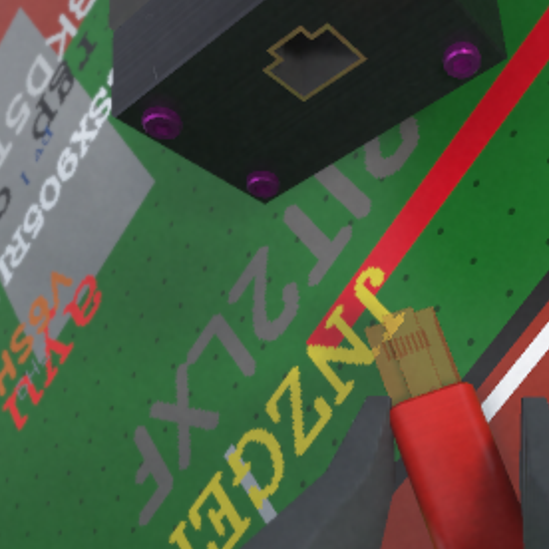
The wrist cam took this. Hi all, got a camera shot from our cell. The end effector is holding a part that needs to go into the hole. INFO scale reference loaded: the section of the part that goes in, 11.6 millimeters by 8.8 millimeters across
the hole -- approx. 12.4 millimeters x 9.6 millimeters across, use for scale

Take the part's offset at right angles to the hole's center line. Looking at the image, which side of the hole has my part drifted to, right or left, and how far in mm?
Right, 9.5 mm
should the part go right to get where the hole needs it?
no
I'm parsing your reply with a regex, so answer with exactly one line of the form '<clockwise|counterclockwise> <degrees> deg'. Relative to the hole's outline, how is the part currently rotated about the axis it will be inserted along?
clockwise 33 deg
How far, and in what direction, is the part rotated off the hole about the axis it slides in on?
33 degrees clockwise
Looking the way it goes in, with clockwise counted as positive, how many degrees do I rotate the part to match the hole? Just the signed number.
-33
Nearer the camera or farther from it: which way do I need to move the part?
Nearer the camera.
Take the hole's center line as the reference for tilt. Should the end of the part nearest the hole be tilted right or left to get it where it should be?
right
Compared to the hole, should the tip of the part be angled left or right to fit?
Right.
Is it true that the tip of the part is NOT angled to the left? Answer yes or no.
no
